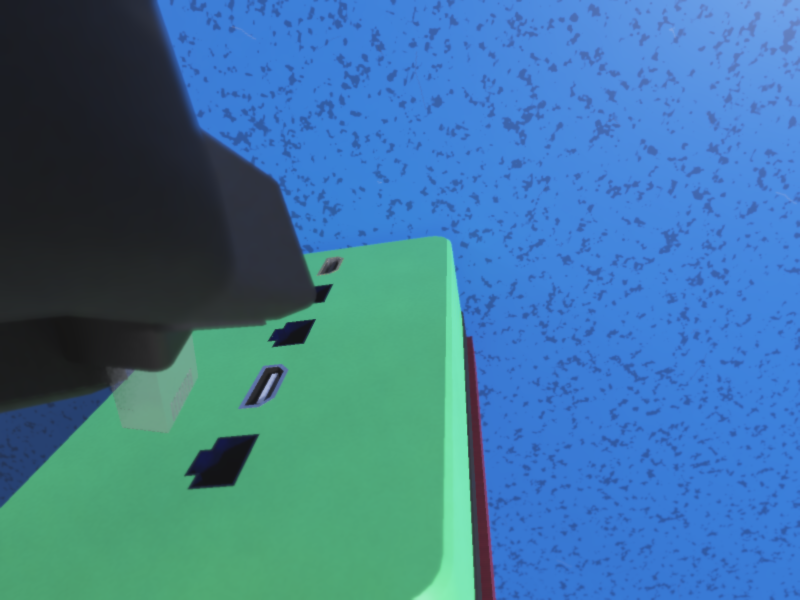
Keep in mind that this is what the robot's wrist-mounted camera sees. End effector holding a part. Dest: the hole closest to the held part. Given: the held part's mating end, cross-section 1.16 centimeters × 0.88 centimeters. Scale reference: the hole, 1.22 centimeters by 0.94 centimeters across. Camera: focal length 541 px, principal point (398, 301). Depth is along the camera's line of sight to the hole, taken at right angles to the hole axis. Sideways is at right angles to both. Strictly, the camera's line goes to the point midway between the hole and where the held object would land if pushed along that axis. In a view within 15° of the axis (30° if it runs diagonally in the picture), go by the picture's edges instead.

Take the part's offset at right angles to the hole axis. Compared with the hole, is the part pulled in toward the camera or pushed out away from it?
Pulled in
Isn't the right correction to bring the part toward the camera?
No
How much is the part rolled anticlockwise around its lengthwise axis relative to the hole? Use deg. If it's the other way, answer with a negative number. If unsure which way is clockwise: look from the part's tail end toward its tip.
1
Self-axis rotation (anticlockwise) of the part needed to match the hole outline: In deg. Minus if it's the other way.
-1
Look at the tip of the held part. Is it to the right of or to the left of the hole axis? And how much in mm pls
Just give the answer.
Left, 5.4 mm
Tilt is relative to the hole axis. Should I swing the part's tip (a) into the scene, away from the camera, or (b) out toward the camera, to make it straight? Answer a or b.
b
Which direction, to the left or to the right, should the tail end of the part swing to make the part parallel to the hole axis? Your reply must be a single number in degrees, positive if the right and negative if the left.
-8
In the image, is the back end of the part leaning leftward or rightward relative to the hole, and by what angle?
Rightward, 8°
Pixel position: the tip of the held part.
(162, 401)
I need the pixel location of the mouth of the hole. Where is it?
(225, 460)
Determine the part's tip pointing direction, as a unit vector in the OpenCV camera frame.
[-0.11, 0.81, 0.58]
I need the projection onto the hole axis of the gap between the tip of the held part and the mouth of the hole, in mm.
17.6 mm
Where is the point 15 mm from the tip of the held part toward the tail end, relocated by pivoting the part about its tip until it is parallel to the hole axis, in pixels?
(125, 313)
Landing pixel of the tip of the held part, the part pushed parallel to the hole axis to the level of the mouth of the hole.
(200, 490)
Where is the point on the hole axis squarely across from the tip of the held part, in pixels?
(192, 375)
